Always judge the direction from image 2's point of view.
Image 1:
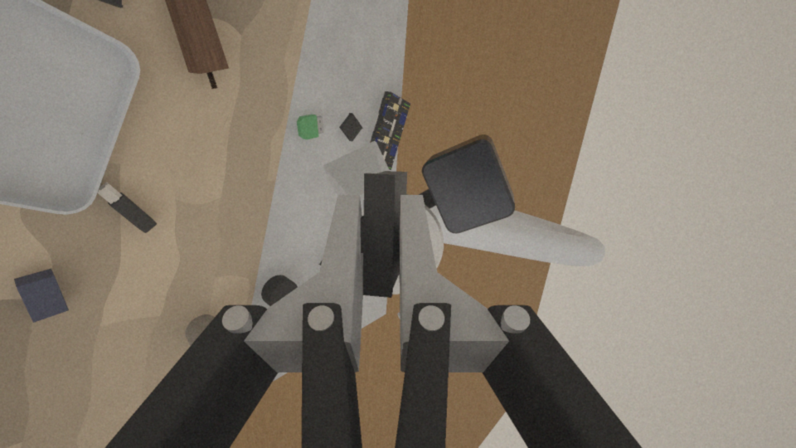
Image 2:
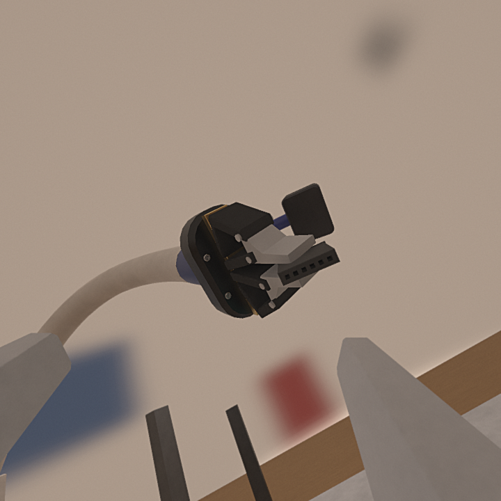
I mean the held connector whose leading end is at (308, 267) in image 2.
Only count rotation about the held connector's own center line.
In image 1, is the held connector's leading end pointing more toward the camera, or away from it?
Away
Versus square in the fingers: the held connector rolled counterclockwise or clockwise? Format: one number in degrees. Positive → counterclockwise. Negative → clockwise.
+1.7
